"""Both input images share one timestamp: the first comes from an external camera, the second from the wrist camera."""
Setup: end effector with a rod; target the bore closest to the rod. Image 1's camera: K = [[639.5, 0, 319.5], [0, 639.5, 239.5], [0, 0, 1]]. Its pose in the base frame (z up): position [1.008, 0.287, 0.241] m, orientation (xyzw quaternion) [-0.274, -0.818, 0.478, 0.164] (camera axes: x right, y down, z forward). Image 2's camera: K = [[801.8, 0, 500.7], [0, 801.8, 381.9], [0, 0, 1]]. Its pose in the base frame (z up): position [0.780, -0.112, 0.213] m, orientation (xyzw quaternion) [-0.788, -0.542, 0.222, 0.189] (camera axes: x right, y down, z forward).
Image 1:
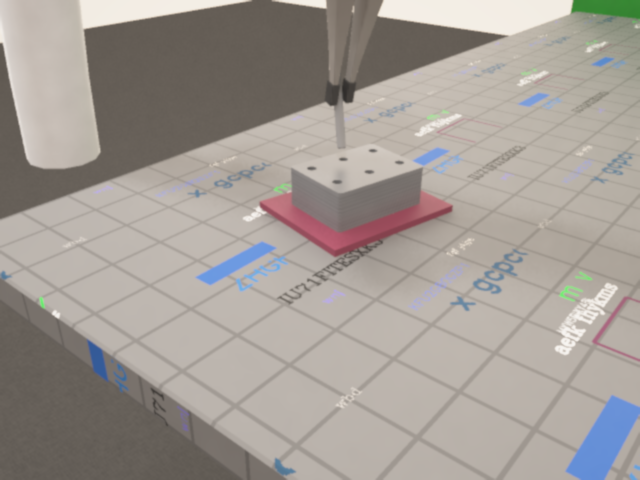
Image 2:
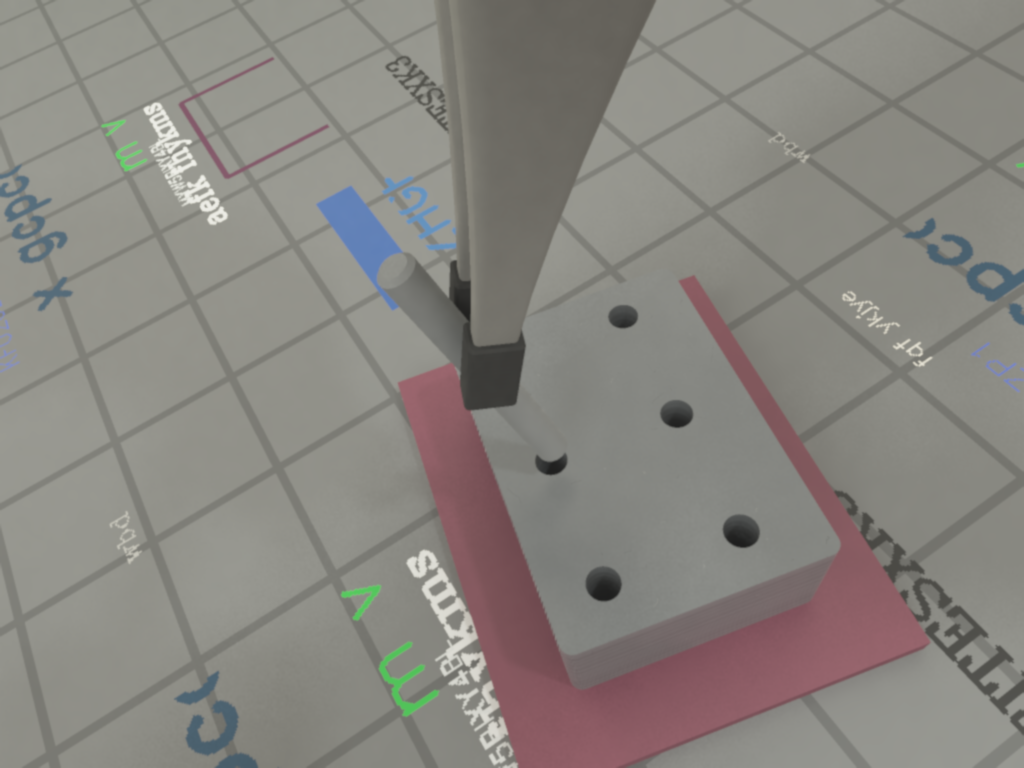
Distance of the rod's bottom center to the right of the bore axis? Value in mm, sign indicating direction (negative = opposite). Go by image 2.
1.2
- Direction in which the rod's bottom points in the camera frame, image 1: [0.08, 0.97, 0.21]
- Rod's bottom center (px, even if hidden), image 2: [554, 448]
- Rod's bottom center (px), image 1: [341, 148]
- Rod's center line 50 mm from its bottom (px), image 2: [448, 329]
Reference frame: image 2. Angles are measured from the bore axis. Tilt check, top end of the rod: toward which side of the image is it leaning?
Left
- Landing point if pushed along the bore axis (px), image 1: [341, 160]
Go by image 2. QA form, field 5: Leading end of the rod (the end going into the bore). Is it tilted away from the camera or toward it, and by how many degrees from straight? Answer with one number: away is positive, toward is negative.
-3°
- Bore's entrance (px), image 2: [551, 460]
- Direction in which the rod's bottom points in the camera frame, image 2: [0.44, 0.50, 0.75]
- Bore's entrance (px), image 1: [343, 159]
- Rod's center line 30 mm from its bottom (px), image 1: [338, 111]
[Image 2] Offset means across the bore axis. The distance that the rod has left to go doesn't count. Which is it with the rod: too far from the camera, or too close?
Too close to the camera, 2.6 mm.
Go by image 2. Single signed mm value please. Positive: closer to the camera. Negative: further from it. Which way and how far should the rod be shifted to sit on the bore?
-2.6
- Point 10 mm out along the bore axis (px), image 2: [547, 440]
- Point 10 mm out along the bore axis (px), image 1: [343, 148]
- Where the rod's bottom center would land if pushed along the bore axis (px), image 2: [558, 468]
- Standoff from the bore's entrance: 10.5 mm
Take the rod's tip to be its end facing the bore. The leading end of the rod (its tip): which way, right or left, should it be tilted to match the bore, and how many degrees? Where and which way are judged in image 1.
Left, 6°
